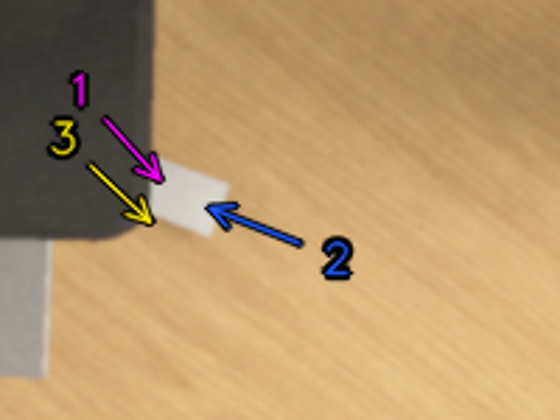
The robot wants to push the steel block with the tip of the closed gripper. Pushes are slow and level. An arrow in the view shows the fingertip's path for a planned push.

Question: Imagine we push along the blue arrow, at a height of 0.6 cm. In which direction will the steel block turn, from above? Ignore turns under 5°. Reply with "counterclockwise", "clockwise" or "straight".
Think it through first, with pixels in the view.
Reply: The push goes from (299, 243) to (210, 208).
In the view, it goes mostly left.
The center of mass is at (174, 193).
The push's line passes through the center of mass.
Pushing left, through the center of mass, slides it with almost no turn.
Answer: straight
